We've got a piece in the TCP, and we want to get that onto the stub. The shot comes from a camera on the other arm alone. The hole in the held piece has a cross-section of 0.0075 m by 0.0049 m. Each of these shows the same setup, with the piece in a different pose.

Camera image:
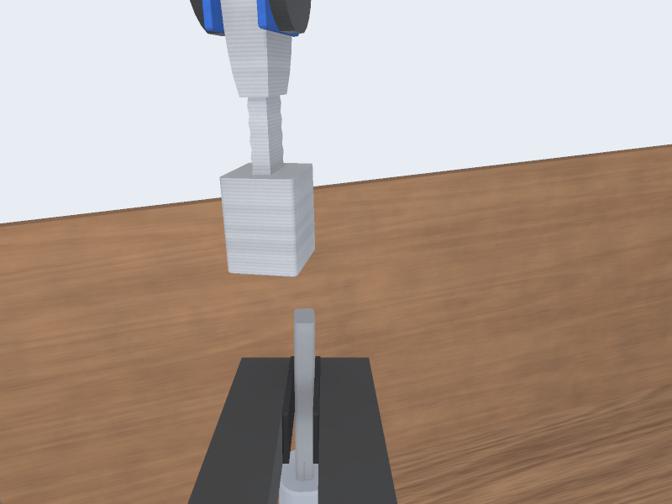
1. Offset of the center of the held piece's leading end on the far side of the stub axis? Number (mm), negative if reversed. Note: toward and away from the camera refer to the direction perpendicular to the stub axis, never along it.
+0.9
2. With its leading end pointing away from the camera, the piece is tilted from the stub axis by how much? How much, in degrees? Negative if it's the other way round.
0
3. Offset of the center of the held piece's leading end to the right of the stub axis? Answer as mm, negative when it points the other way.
-6.1
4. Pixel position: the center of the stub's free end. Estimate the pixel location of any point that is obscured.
[304, 315]
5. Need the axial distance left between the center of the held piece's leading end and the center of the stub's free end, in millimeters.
12.3 mm

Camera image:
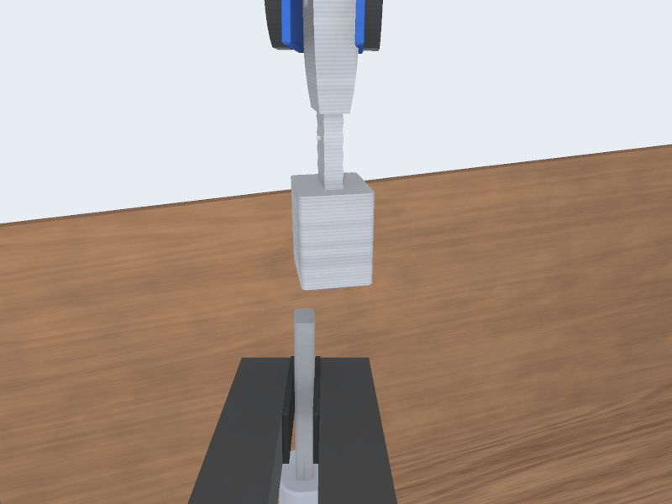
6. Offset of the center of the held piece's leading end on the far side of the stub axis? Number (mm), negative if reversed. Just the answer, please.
+0.5
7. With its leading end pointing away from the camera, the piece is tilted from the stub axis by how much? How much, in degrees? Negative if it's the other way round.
+3
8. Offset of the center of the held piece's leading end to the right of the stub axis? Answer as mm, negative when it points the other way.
+5.5
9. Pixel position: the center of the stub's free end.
[304, 315]
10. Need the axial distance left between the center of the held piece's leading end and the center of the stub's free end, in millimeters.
10.0 mm

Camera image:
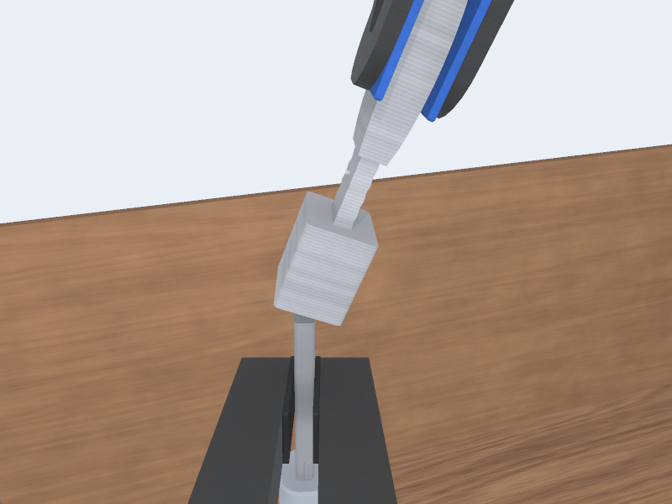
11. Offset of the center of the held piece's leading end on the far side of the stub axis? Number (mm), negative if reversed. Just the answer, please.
-1.2
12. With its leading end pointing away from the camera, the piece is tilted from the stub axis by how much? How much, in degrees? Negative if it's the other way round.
+8
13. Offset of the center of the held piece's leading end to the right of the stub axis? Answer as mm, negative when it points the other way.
+0.7
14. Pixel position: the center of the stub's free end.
[304, 315]
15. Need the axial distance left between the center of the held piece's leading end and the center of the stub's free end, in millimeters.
5.4 mm

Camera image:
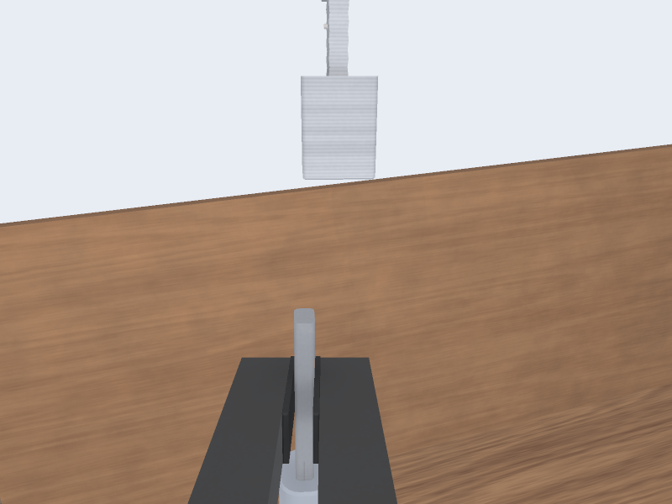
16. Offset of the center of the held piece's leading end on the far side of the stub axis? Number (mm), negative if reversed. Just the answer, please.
+6.4
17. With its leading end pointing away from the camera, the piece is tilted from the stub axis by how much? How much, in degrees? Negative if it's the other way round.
0
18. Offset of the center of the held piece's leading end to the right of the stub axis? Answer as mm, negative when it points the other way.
+6.5
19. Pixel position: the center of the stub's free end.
[304, 315]
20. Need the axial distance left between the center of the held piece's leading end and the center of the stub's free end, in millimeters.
29.6 mm

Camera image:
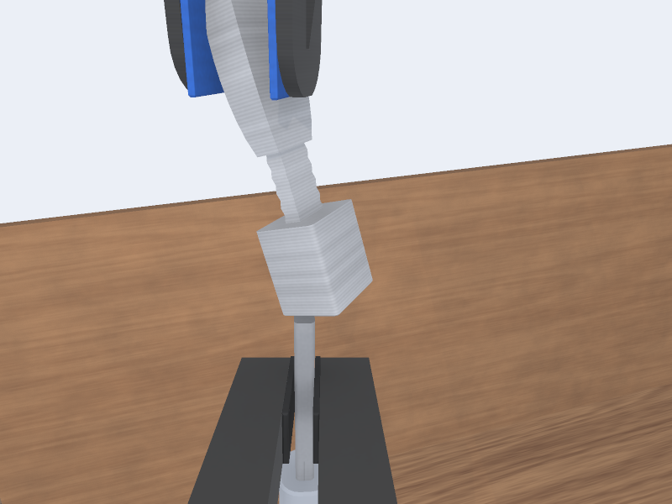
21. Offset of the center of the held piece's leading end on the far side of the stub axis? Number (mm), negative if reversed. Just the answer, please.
+0.8
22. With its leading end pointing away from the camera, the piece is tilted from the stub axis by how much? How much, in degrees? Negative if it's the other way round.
-3
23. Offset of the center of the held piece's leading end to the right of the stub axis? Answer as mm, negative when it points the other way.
+5.3
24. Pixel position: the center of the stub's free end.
[304, 315]
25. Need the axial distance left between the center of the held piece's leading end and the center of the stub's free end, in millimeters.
3.8 mm

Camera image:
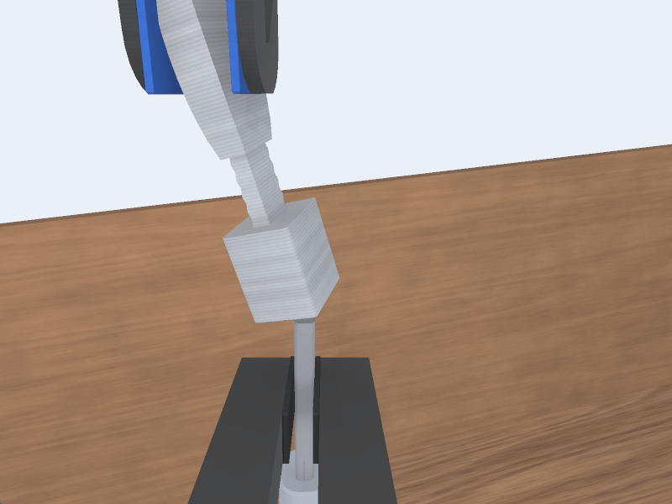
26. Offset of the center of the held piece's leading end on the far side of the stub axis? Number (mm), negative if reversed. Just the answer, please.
-1.1
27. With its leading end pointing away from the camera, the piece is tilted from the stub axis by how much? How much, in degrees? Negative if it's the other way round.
+1
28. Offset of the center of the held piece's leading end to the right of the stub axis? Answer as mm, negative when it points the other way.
-1.0
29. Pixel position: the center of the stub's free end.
[304, 315]
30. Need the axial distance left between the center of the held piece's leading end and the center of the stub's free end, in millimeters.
4.2 mm
